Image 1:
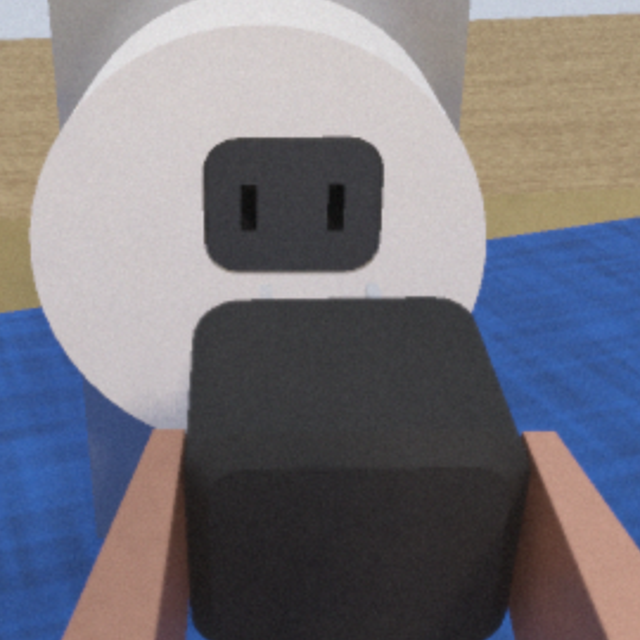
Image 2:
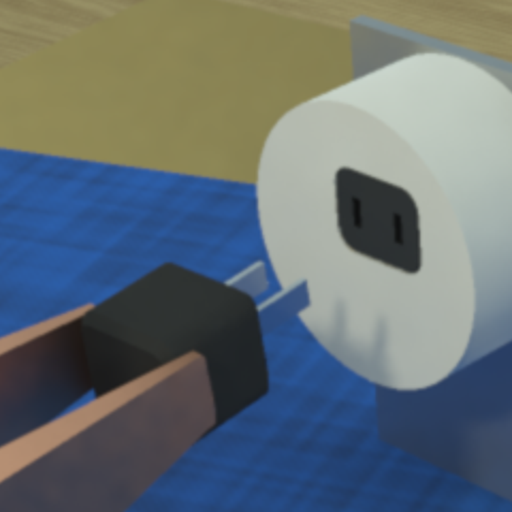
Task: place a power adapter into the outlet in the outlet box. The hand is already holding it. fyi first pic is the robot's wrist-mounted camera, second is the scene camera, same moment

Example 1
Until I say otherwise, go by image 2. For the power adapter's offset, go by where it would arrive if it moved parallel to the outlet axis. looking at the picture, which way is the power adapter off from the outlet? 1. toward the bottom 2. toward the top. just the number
1

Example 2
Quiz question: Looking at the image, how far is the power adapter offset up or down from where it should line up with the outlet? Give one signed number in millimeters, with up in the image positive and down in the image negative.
-3.0 mm

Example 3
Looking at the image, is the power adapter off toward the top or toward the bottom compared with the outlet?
It's off toward the bottom of the image.

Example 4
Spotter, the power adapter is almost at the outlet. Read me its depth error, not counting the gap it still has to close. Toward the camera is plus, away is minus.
+1.0 mm

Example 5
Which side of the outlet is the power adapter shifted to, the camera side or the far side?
The camera side, 1.0 mm.

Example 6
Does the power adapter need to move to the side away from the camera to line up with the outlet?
Yes

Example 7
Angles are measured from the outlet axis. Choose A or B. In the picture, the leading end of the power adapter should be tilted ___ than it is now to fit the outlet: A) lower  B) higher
A
